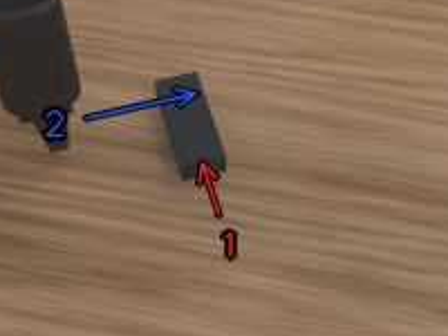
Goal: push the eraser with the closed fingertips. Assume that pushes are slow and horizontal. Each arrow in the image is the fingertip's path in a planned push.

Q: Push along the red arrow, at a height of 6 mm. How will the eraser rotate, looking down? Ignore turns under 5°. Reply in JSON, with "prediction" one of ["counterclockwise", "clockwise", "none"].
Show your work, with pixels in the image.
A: The push goes from (219, 214) to (202, 163).
In the image, it goes mostly up.
The center of mass is at (189, 125).
The push's line passes through the center of mass.
Pushing up, through the center of mass, slides it with almost no turn.
Answer: {"prediction": "none"}
